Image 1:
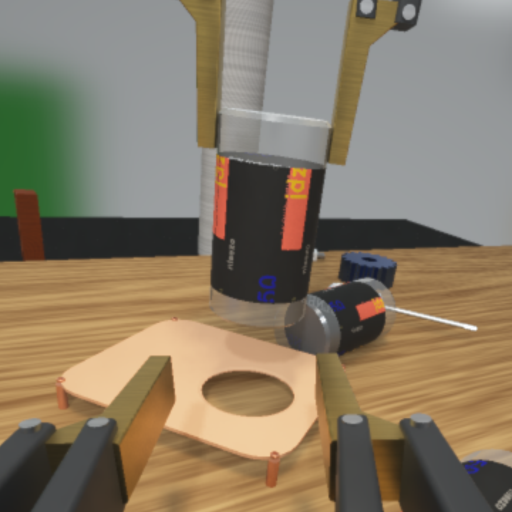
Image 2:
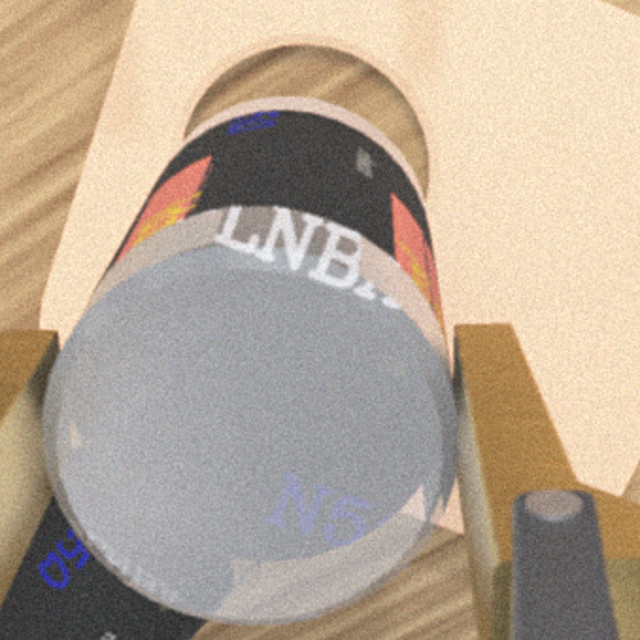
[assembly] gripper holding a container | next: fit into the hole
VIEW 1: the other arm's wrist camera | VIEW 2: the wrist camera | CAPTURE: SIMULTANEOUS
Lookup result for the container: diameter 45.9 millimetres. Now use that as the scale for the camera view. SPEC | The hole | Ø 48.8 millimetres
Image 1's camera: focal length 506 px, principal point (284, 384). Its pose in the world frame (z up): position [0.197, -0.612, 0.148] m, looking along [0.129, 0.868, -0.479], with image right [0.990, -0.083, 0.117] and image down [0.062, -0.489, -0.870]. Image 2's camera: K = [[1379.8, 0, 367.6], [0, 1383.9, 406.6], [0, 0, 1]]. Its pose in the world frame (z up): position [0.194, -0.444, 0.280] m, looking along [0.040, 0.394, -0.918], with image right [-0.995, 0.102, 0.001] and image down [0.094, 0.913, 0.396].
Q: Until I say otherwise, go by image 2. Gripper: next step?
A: It's lined up and straight, so push it straight in.
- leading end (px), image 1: (257, 311)
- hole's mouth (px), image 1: (248, 389)
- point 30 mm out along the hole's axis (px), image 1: (253, 337)
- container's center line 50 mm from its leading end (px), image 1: (267, 203)
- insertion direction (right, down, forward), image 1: [-0.12, 0.87, 0.48]
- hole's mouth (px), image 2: (304, 173)
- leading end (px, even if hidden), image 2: (289, 234)
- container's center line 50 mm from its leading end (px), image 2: (270, 341)
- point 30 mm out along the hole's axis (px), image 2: (297, 215)
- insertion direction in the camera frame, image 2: [0.00, -0.40, 0.92]
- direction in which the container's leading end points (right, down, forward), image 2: [0.00, -0.40, 0.92]
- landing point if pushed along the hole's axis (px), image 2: (301, 170)
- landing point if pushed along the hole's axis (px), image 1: (249, 390)
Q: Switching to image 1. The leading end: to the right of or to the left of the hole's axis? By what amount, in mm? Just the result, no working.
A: right, 0.6 mm
